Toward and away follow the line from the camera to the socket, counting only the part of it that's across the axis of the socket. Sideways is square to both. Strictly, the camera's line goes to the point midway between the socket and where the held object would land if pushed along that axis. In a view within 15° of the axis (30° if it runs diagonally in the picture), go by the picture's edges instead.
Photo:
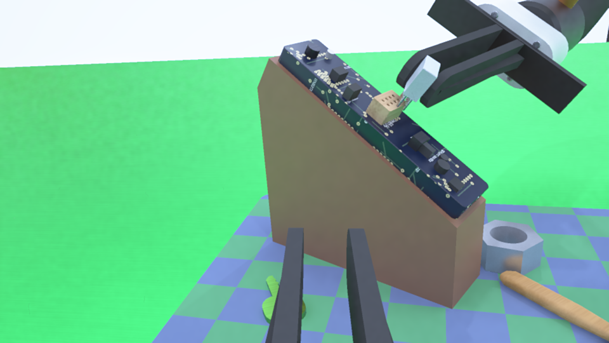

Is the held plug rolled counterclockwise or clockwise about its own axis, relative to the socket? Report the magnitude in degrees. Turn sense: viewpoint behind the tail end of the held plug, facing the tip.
Counterclockwise, 24 degrees
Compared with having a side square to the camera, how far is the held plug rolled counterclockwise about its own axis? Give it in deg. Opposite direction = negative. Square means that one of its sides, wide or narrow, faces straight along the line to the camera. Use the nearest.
10
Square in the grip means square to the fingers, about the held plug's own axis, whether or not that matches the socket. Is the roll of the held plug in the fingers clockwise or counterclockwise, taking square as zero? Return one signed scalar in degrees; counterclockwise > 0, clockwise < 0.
24
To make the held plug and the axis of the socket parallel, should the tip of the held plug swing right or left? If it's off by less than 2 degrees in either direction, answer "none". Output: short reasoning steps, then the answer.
Tip at [401, 103]
20 mm back along its center line: [425, 74]
If it were straight, that would be at [422, 72]
The difference has a component of 3.9 px right
At about 2.04 px/mm, that's 3.9 / 2.04 = 1.9 mm
Its tail end leans asin(1.9 / 20) = 5° that way, so its tip points left
Answer: Right
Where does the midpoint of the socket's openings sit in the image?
[391, 100]
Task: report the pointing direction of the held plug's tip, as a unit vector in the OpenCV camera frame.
[-0.44, 0.60, 0.67]
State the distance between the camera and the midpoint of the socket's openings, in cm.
26.3 cm
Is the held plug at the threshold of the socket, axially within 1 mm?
Yes
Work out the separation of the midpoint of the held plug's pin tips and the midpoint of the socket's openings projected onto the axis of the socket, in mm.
0.8 mm
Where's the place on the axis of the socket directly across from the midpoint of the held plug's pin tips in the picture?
[391, 99]
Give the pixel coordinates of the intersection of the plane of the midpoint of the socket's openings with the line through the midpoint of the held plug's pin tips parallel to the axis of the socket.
[401, 104]
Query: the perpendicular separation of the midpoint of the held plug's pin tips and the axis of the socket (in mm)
5.9 mm
